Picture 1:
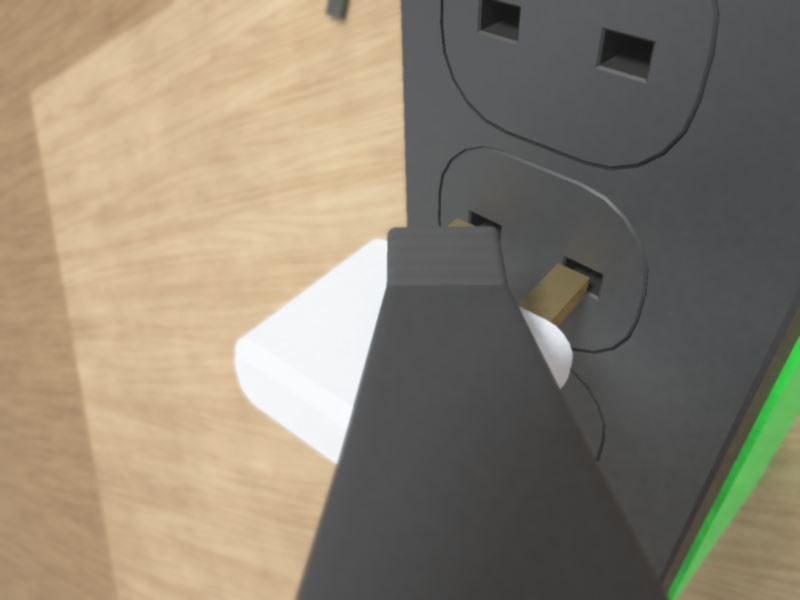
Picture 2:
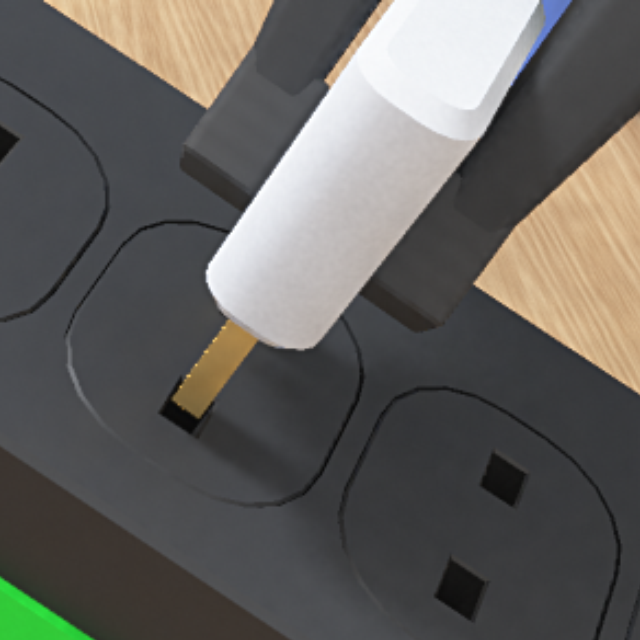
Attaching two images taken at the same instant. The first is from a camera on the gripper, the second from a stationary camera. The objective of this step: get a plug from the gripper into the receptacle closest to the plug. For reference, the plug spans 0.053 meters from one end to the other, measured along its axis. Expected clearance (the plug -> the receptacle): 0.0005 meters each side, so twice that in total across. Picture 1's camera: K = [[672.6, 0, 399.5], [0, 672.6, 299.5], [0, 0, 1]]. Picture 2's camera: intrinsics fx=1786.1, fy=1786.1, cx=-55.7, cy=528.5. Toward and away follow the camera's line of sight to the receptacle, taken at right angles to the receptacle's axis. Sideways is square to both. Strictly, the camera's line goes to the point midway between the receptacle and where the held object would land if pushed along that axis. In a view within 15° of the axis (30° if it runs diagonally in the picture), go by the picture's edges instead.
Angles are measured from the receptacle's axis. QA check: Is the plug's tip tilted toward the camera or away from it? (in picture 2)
The tip is tilted 5.4° toward the camera.

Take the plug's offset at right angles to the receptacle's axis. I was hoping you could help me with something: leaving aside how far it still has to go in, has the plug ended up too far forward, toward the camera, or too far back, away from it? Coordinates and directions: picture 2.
forward

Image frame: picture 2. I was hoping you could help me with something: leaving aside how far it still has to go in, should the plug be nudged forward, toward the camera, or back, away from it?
back

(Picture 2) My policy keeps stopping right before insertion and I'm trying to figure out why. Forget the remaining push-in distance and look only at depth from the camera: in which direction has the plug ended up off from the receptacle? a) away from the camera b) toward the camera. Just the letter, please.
b

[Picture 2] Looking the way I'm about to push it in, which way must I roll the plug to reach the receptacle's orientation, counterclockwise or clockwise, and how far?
Counterclockwise, 2.2°.

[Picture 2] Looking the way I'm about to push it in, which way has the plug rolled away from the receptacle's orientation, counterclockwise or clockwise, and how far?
Clockwise, 2.2°.
